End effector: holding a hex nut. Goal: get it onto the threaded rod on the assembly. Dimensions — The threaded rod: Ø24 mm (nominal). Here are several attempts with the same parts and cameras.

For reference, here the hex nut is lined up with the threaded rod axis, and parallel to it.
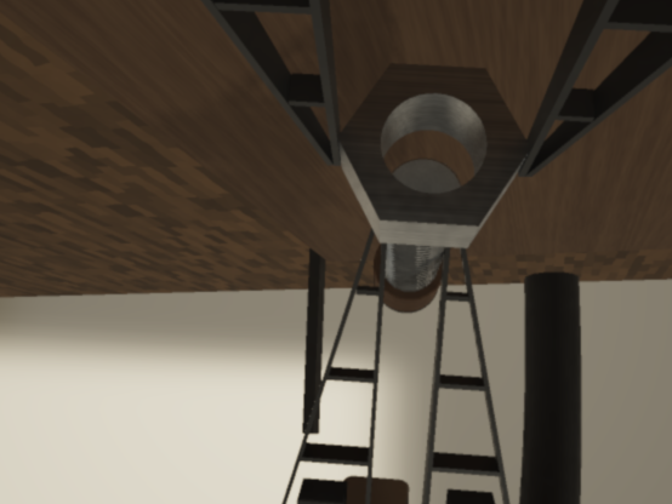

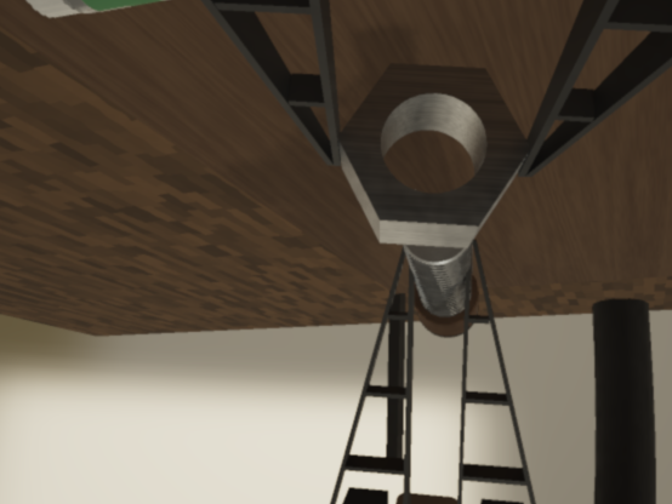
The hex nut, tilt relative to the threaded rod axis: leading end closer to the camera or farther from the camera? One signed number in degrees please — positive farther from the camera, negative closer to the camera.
3.7
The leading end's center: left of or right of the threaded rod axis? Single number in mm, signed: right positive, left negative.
-0.1
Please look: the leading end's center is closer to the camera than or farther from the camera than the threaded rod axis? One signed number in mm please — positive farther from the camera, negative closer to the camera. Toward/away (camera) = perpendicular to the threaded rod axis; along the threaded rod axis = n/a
-0.1
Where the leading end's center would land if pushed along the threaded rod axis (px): (435, 230)
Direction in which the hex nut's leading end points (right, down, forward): [0.03, 0.18, 0.98]
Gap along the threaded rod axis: 46.5 mm
